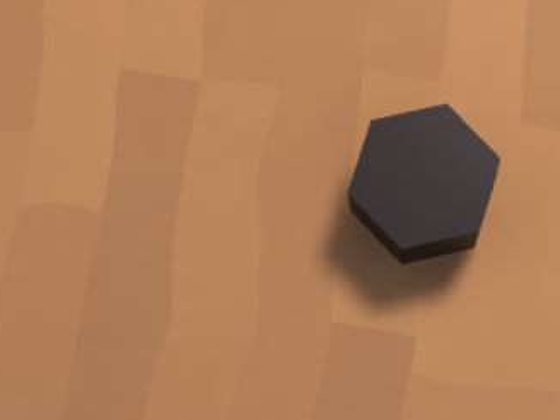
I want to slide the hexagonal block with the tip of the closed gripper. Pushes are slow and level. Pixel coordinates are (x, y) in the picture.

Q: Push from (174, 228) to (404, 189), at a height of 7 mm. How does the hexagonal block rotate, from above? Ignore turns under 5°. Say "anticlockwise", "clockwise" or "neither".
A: neither

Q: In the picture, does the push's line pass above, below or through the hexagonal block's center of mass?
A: Through it

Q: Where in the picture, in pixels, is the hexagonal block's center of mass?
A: (423, 185)

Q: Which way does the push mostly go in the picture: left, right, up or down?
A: right
